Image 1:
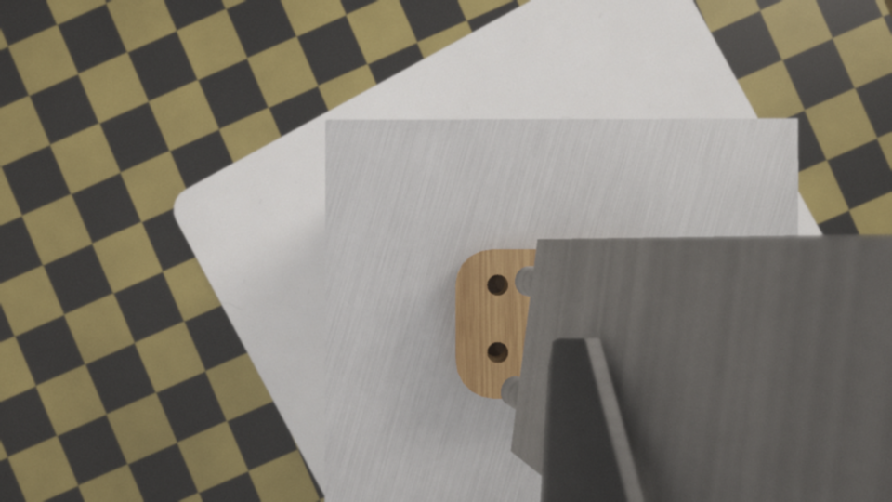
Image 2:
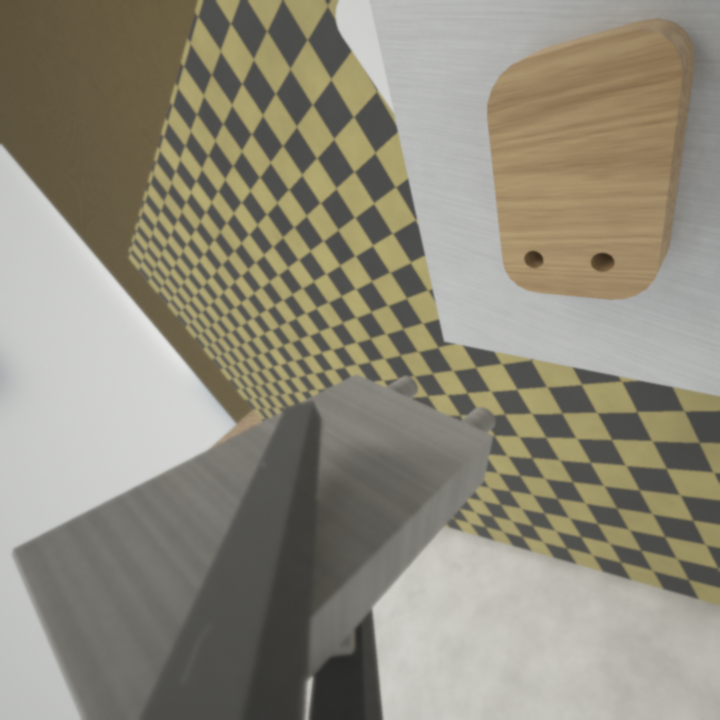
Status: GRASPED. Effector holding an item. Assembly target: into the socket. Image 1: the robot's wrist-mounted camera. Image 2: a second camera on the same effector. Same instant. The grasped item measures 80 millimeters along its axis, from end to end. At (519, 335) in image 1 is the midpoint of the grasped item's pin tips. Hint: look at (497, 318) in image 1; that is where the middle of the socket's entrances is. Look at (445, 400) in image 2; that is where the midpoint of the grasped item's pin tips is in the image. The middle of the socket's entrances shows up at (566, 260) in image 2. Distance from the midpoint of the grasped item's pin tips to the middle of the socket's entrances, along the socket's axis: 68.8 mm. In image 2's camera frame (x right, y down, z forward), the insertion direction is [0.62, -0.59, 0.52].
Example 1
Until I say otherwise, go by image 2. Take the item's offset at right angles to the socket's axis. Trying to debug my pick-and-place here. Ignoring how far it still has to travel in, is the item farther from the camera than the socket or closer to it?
Farther
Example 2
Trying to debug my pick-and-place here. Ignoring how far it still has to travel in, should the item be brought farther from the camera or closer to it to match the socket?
Closer
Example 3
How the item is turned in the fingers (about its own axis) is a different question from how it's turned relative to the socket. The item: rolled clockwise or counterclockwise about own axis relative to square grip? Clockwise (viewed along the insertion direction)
clockwise
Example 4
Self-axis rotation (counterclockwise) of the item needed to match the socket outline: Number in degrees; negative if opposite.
+7.7
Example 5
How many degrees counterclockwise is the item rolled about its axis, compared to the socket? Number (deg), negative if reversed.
-7.7
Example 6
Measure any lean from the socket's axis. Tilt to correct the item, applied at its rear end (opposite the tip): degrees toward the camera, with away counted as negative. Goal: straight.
-16.9°
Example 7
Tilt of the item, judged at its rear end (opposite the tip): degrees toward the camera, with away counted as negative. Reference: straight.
16.9°
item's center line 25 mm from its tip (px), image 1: (594, 361)
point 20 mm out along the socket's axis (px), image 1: (503, 326)
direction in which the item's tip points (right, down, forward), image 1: [-0.32, -0.01, 0.95]
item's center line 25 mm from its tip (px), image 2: (380, 448)
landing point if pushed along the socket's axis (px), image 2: (552, 263)
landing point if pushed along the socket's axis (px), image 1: (493, 304)
